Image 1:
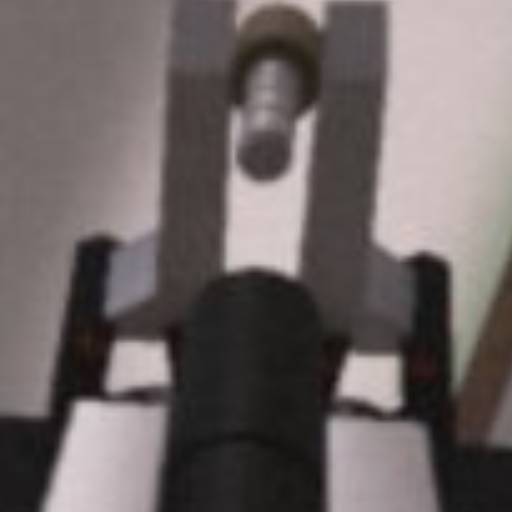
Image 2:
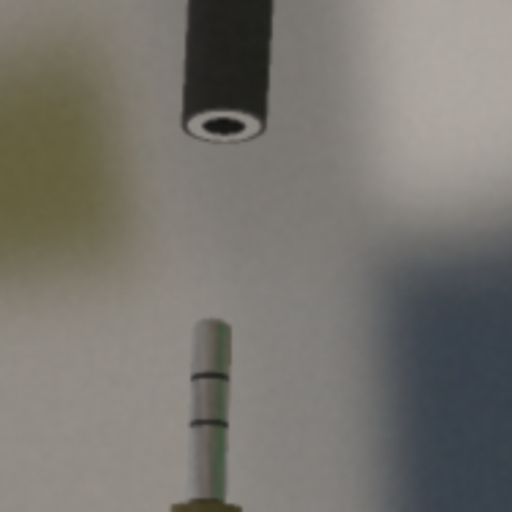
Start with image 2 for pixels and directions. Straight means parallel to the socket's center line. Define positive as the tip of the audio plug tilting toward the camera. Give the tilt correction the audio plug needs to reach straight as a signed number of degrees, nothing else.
5
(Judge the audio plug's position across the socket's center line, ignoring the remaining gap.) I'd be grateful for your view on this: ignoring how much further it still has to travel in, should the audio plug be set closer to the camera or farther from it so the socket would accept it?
closer
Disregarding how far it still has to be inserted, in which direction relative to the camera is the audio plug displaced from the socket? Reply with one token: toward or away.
away
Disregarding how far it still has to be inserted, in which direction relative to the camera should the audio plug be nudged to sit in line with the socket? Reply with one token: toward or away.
toward
